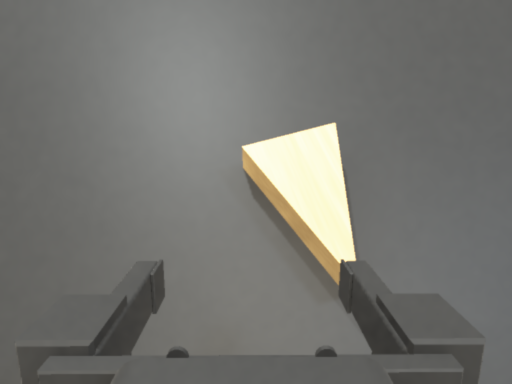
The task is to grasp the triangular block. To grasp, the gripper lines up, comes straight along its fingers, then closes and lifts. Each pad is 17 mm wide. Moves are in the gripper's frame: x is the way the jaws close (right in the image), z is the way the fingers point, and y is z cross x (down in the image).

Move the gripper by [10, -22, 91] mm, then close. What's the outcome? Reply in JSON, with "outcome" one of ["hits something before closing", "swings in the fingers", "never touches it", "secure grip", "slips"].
{"outcome": "hits something before closing"}

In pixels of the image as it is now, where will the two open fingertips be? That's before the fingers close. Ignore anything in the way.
[212, 185] and [321, 185]

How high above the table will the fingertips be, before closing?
15 mm

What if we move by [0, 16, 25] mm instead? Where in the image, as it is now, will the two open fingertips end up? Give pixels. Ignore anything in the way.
[178, 285] and [325, 285]

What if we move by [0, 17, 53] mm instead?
[189, 263] and [315, 263]

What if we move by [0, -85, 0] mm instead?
[152, 61] and [351, 62]

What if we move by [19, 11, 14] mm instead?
[214, 287] and [371, 286]
